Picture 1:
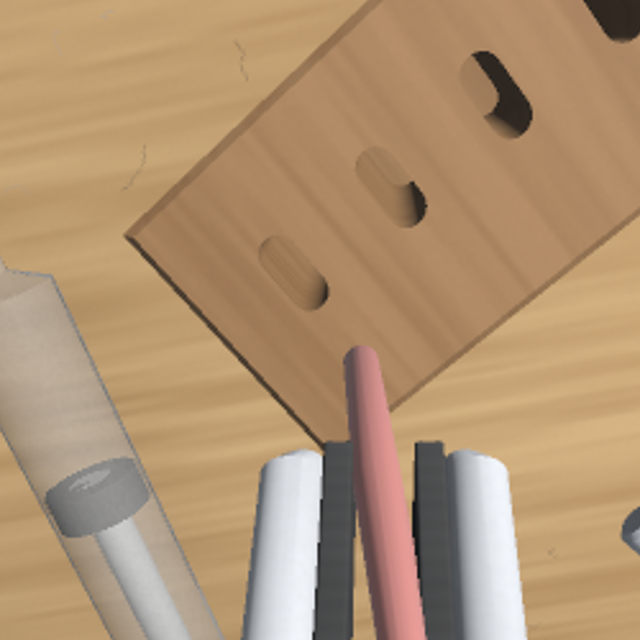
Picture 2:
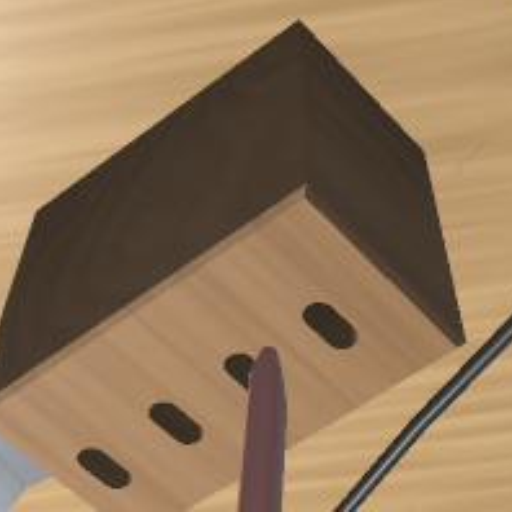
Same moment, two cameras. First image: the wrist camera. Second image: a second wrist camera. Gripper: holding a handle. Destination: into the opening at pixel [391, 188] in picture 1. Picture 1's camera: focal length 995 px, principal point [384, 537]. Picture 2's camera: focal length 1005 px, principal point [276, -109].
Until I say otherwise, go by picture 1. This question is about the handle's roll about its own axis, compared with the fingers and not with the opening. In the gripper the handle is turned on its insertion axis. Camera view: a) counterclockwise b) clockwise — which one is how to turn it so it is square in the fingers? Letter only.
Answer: b
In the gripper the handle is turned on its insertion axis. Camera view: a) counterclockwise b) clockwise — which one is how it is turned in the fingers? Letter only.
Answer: a
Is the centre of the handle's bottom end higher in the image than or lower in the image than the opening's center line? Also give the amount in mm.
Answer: 17 mm lower
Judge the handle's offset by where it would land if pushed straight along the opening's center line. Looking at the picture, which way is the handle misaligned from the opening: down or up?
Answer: Down
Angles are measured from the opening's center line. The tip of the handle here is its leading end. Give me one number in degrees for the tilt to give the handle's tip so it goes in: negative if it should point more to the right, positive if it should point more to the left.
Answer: -3°
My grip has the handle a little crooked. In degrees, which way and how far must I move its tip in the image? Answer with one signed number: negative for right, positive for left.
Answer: -3°
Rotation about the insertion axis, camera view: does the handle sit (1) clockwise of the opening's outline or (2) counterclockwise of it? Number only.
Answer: 1
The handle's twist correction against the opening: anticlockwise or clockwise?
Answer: The twist correction is anticlockwise.
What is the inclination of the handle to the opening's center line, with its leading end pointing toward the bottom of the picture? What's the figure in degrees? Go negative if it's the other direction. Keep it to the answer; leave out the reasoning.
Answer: 1
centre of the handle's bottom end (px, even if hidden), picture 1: [364, 375]
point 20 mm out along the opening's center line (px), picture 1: [392, 218]
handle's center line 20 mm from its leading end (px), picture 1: [373, 442]
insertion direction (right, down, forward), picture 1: [0.00, -0.45, 0.89]
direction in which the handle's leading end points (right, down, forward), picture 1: [-0.06, -0.43, 0.90]
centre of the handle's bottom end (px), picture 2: [271, 361]
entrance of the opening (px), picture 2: [251, 375]
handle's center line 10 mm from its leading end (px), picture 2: [265, 436]
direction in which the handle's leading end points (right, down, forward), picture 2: [0.06, -0.39, 0.92]
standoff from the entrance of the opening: 13 mm
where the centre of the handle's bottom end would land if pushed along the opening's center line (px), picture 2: [271, 282]
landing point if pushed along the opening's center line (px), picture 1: [366, 340]
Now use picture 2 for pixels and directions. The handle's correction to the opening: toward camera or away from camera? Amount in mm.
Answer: Away from camera, 17 mm.
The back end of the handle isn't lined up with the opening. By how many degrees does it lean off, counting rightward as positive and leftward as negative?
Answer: -3°
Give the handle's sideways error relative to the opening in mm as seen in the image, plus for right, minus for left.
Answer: +2 mm
